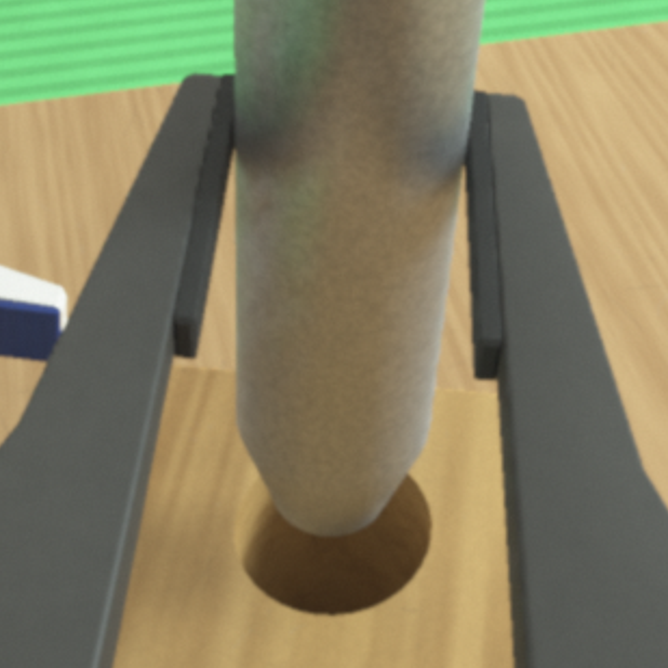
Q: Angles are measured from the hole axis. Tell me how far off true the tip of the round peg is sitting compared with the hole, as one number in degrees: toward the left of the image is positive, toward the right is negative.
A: 6°

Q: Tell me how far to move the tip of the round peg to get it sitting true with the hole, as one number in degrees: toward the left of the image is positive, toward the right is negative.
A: -6°

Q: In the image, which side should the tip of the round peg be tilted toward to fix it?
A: Right
